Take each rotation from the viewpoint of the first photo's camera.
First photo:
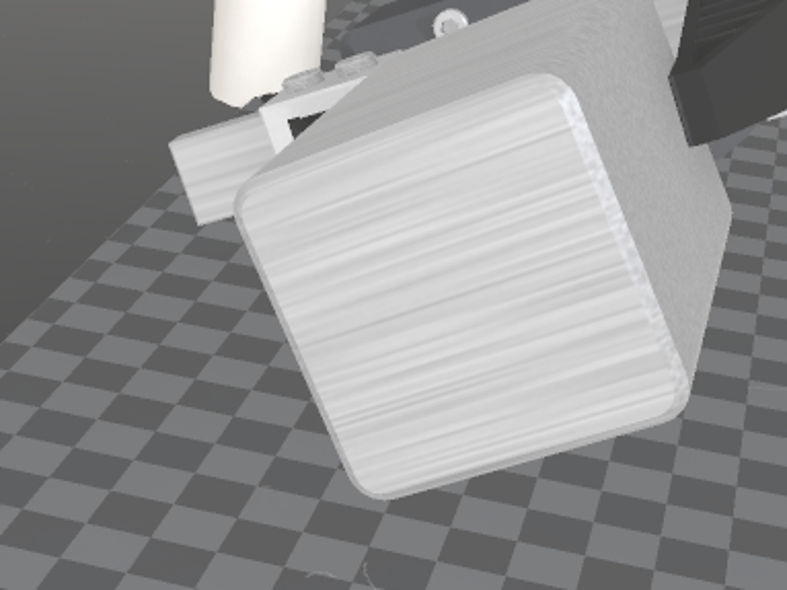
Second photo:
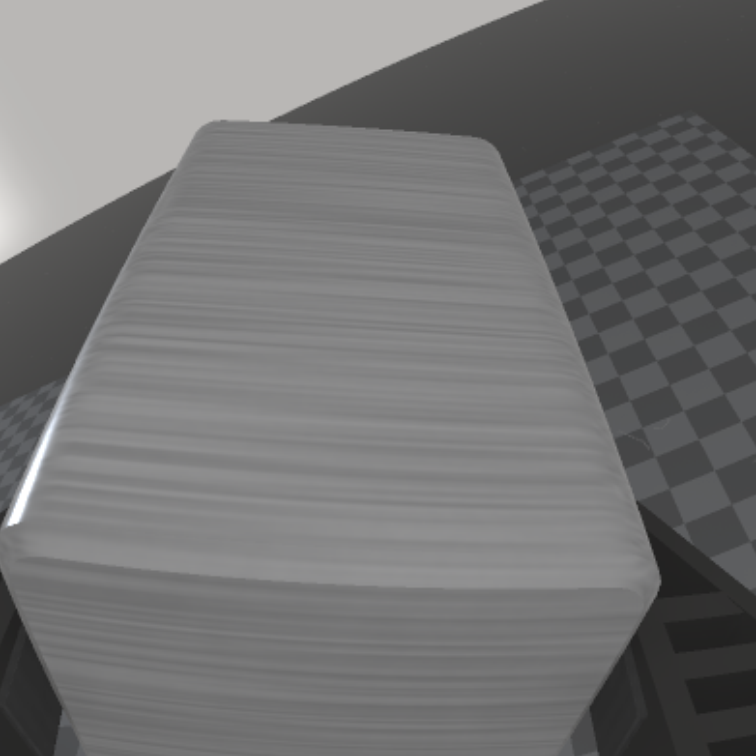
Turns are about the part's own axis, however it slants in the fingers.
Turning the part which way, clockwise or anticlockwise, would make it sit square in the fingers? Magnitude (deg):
Clockwise, 4°
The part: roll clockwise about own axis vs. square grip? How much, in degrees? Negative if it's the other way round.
-4
